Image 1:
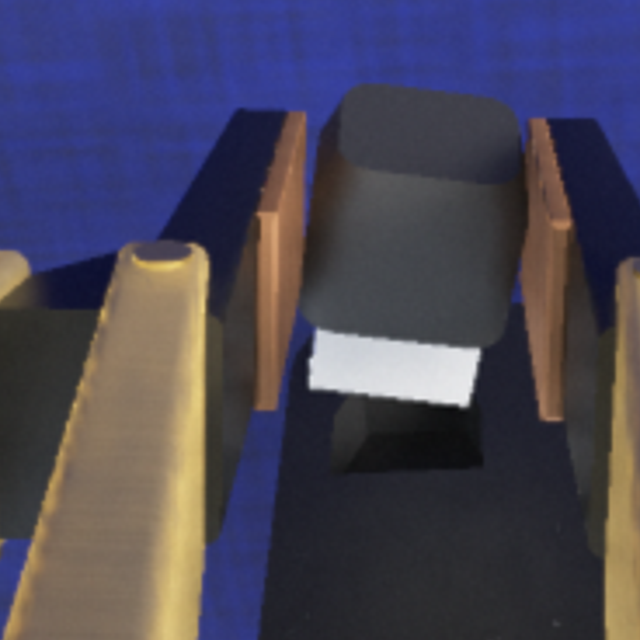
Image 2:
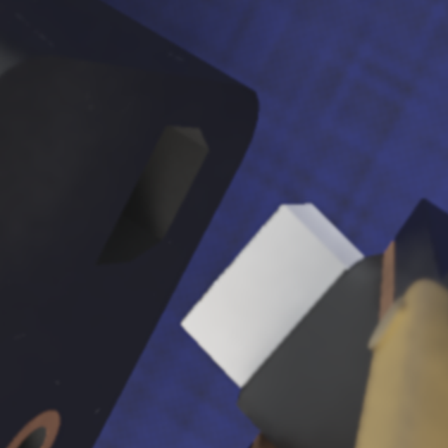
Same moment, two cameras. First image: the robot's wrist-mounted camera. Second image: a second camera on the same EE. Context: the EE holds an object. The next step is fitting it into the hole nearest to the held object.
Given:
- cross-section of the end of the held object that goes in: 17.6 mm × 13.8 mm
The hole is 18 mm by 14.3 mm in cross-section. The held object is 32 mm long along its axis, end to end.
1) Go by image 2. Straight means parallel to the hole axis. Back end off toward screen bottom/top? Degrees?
Toward screen bottom, 12.9°
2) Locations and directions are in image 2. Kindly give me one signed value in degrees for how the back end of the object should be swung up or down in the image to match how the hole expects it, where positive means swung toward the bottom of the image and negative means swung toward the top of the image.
-12.9°
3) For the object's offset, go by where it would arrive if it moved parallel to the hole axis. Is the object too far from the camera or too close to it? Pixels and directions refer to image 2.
Too close to the camera, by 2.8 mm.
